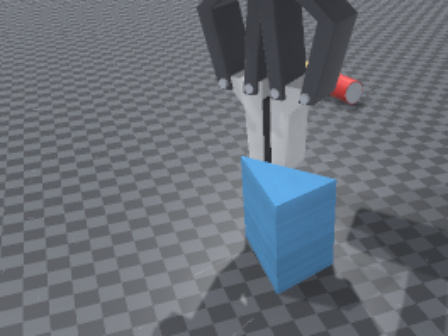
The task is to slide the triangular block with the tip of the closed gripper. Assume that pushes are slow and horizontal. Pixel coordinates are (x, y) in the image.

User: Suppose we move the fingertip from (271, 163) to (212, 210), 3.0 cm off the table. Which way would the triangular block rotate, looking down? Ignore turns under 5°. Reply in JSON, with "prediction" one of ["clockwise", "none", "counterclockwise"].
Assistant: {"prediction": "counterclockwise"}
